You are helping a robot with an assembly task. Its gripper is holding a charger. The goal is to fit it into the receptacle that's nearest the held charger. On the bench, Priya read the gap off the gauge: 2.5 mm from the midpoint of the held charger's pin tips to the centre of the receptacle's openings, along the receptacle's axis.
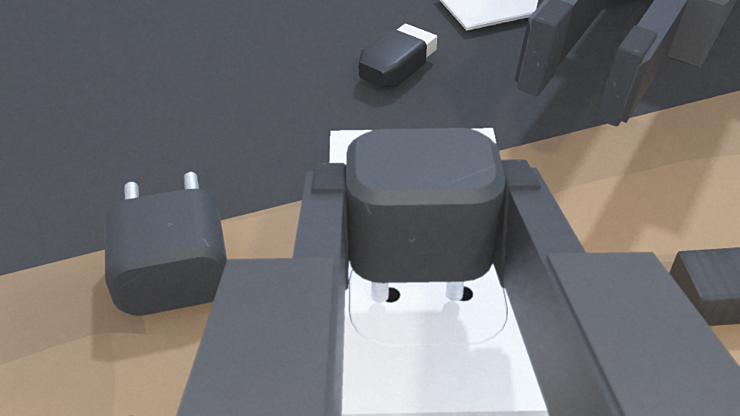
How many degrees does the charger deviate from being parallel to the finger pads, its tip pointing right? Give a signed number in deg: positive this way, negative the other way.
0
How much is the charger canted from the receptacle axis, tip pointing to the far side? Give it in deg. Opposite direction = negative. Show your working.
If it were straight, the charger would be seen about 39° from end-on
It's seen about 39° from end-on
Its top leans 39 - 39 = 0°
Answer: 0
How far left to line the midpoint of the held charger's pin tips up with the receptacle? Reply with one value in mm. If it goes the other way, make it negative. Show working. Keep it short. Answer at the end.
Tip at (416, 296), receptacle at (426, 294)
Gap along the axis ≈ 2.5 mm
Pushed straight in, it lands at (416, 302)
Its miss has a component of 9.9 px left
Scale that way ≈ 3.87 px/mm
Offset = 9.9 / 3.87 = 2.6 mm
Answer: -2.6
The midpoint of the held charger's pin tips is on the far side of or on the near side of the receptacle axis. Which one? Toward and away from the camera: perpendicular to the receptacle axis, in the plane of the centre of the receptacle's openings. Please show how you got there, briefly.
Tip at (416, 296), receptacle at (426, 294)
Gap along the axis ≈ 2.5 mm
Pushed straight in, it lands at (416, 302)
Its miss has a component of 9.1 px to the near side
Scale that way ≈ 3.0 px/mm
Offset = 9.1 / 3.0 = 3.0 mm
Answer: Near side
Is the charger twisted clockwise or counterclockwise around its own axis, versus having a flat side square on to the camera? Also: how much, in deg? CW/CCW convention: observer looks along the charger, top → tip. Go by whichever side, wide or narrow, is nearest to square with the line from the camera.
6 deg counterclockwise
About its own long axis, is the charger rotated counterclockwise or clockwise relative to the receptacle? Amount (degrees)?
0 deg
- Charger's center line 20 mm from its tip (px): (419, 242)
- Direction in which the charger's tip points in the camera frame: [0.01, 0.72, 0.70]
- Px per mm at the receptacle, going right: 3.8
